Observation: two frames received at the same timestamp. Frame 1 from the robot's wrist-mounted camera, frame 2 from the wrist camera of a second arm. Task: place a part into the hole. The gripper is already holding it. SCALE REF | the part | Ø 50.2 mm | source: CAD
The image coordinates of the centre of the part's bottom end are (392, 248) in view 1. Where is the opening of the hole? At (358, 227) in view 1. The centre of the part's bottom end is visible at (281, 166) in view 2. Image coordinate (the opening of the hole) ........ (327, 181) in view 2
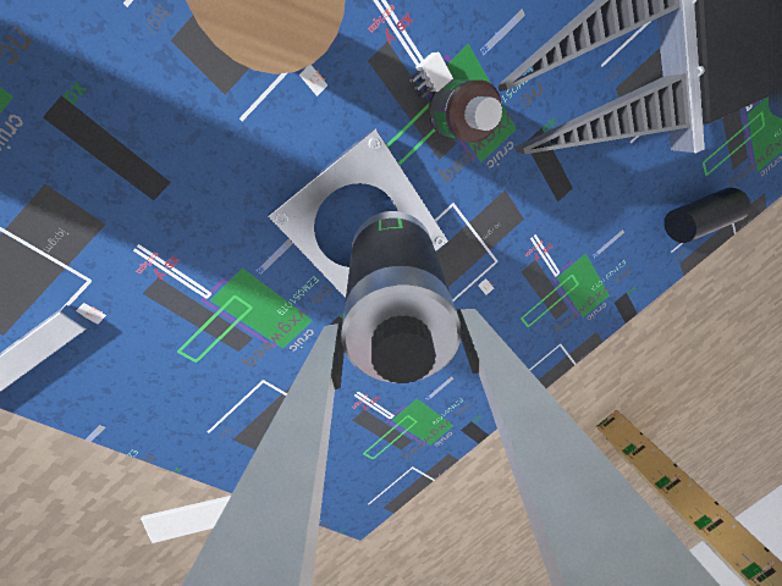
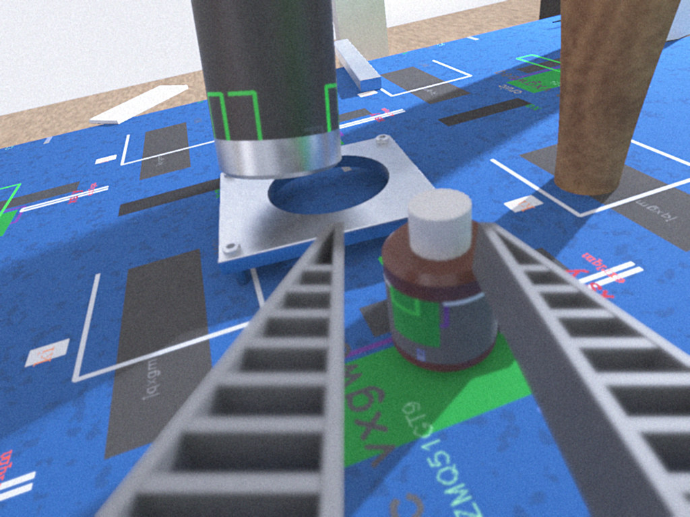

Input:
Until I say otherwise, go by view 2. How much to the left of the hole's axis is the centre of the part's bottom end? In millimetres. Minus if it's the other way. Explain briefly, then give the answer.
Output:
Leading end at (281, 166), hole at (327, 181)
Gap along the axis ≈ 15.9 mm
Pushed straight in, it lands at (289, 200)
Its miss has a component of 41.1 px to the left
Scale that way ≈ 2.25 px/mm
Offset = 41.1 / 2.25 = 18.3 mm
=> +18.3

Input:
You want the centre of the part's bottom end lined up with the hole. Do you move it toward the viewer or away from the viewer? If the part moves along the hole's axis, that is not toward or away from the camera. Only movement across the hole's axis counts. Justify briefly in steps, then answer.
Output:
View 2: leading end at (281, 166), hole at (327, 181)
View 1: leading end at (392, 248), hole at (358, 227)
Let g be the gap along the axis, d the offset away from view 2's camera, and s the offset to the right in view 2
s ≈ -18.2 mm
In view 2 it looks 9.6 mm out along the axis: 0.9 g + 0.44 d + 0.02 s = 9.6
In view 1 it looks 10.2 mm across the axis (right is positive): -1.0 d - 0.03 s = 10.2
Solving: g = 15.8 mm, d = -9.7 mm
=> away

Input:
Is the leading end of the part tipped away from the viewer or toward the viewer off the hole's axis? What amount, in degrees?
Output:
13° toward

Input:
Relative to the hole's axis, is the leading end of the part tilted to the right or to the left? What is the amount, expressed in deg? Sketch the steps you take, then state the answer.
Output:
Leading end at (281, 166)
50 mm back along its center line: (266, 32)
If it were straight, that would be at (249, 36)
The difference has a component of 16.3 px to the right
At about 2.78 px/mm, that's 16.3 / 2.78 = 5.9 mm
Its back end leans asin(5.9 / 50) = 7° that way, so its leading end points to the left
=> 7° left
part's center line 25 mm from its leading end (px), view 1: (393, 266)
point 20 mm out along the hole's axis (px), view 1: (365, 238)
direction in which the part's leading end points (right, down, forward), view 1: [-0.04, -0.50, 0.87]
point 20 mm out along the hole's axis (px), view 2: (320, 140)
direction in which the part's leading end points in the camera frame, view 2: [0.06, 0.92, 0.39]
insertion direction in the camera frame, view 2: [0.15, 0.80, 0.59]
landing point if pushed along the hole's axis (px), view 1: (385, 240)

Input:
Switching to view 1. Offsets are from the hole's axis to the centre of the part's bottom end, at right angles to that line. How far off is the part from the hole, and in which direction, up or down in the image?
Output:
10.4 mm down

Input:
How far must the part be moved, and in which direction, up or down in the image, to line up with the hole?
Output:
10.4 mm up

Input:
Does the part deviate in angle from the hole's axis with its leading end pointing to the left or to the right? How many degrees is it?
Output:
14° right

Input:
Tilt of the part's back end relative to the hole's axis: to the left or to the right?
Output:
left
